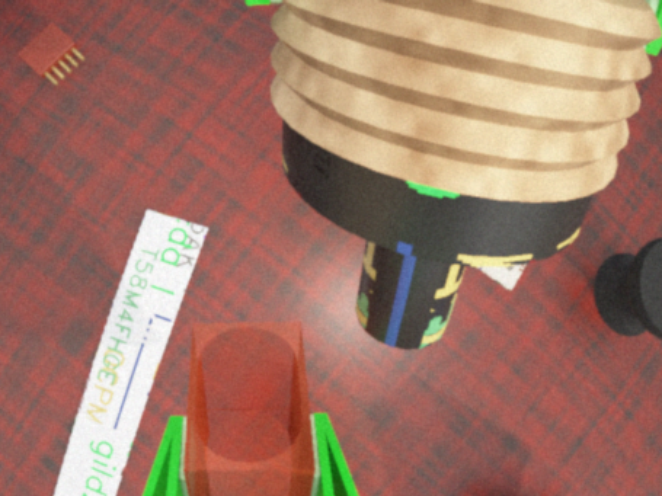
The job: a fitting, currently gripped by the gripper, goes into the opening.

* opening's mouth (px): (248, 388)
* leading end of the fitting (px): (407, 296)
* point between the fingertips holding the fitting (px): (466, 5)
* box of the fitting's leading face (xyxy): [357, 252, 453, 349]
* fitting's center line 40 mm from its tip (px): (452, 84)

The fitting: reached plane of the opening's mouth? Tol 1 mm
no
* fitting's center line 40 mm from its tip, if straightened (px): (451, 84)
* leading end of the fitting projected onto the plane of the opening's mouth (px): (393, 352)

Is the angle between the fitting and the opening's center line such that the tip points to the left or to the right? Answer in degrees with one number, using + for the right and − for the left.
0

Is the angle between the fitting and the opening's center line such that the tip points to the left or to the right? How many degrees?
0°

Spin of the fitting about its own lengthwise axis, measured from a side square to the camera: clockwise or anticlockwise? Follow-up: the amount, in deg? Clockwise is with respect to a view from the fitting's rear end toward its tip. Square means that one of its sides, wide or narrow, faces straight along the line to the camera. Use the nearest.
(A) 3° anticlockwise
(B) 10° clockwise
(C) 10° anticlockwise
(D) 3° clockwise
D

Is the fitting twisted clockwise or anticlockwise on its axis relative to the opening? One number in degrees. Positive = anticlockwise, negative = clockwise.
-24

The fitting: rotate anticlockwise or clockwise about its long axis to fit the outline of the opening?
anticlockwise

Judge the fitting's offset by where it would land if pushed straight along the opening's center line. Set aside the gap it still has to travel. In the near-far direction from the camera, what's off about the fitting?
It's too far from the camera.

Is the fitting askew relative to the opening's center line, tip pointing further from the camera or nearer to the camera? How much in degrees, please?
0°
